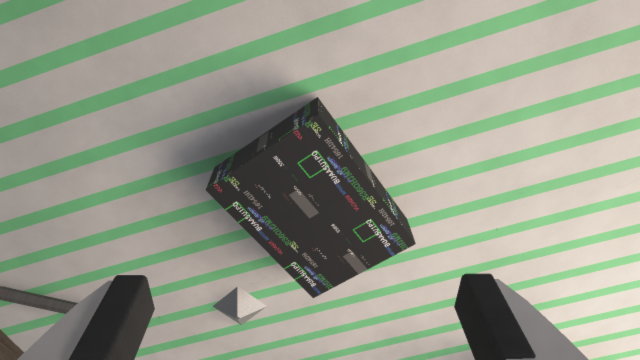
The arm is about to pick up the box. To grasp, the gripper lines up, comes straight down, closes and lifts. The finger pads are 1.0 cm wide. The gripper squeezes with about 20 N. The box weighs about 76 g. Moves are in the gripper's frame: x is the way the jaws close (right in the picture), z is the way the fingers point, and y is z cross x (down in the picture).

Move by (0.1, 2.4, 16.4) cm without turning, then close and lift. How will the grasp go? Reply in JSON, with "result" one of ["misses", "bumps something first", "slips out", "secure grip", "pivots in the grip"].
{"result": "slips out"}

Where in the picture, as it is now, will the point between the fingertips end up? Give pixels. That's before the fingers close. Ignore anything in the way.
(307, 128)

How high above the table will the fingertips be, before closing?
1.3 cm
